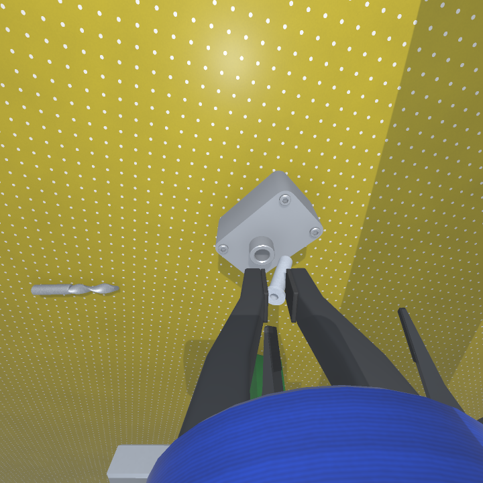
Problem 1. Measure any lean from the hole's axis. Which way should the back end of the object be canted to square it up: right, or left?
It should be canted right.
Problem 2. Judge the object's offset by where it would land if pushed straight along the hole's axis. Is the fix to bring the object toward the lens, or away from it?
Toward the lens, 4.5 mm.
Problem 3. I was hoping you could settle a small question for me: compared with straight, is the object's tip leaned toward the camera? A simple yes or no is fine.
No
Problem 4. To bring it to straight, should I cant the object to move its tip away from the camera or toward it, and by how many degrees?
Tip toward the camera, 8°
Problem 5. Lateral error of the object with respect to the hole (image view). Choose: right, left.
Right
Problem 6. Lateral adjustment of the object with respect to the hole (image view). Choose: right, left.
Left
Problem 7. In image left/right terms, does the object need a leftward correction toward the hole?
Yes
